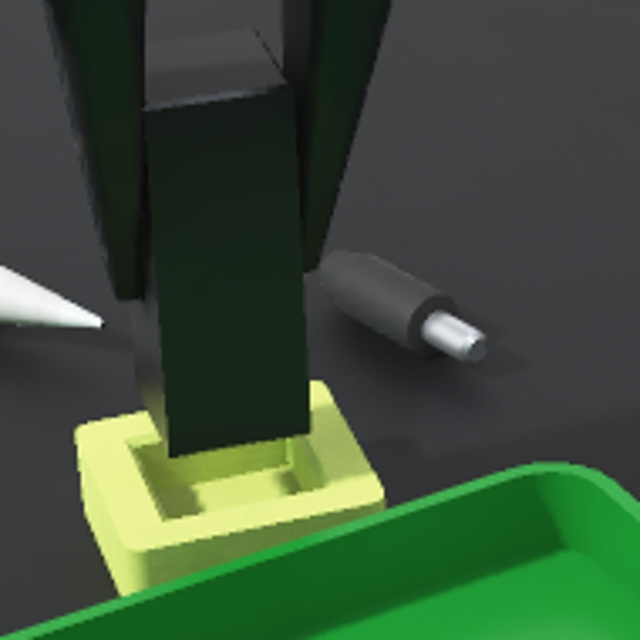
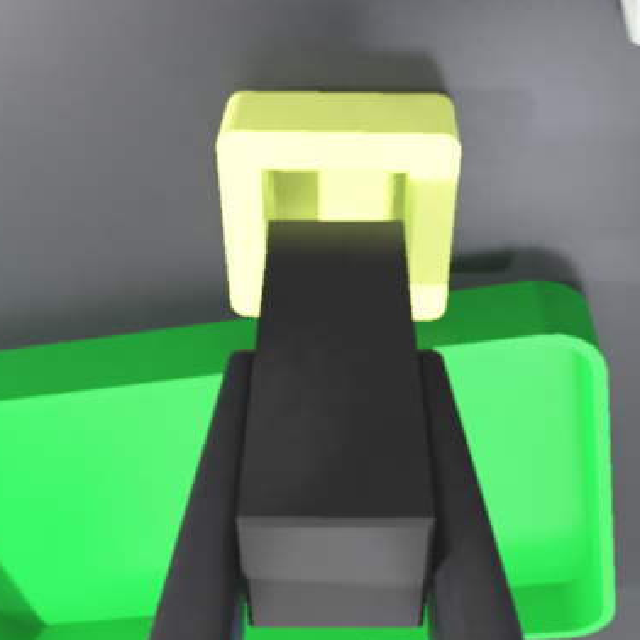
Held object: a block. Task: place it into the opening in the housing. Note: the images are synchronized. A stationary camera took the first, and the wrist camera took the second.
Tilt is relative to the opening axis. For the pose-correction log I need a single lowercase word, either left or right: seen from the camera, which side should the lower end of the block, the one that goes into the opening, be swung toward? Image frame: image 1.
right
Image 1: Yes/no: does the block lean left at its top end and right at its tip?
no
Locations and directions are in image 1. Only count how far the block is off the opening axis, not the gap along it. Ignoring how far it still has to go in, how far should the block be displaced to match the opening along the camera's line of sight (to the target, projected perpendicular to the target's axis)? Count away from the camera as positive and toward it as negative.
+1.2 mm
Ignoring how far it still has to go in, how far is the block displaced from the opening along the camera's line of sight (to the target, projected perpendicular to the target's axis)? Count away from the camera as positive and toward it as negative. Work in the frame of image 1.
-1.2 mm
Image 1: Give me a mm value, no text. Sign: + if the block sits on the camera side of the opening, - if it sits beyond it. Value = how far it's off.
1.2
